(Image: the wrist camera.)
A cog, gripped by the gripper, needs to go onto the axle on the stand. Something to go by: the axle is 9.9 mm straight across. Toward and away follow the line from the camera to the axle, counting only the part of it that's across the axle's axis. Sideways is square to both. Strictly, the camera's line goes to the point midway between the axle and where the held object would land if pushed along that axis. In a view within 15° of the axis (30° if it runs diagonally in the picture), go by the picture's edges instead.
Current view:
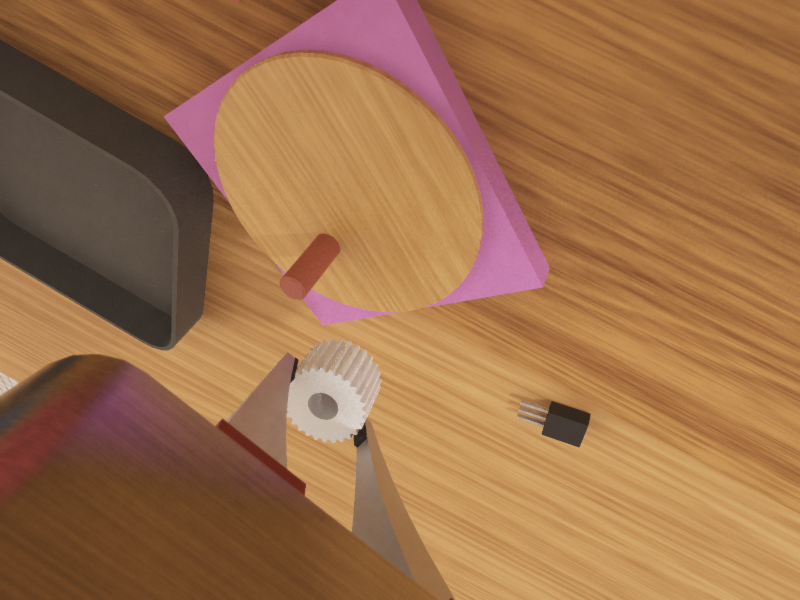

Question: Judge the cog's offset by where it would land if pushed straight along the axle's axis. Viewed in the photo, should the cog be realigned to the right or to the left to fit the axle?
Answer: Left
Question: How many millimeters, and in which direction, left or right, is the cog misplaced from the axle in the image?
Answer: 30.2 mm, right
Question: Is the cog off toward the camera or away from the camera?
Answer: away from the camera
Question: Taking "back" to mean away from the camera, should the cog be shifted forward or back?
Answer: forward
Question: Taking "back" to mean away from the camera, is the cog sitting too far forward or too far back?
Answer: too far back
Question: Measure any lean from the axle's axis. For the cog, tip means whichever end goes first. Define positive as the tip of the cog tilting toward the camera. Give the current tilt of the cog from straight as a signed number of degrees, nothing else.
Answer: -21.8
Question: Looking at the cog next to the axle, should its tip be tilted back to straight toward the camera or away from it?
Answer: Its tip should be tilted back toward the camera.
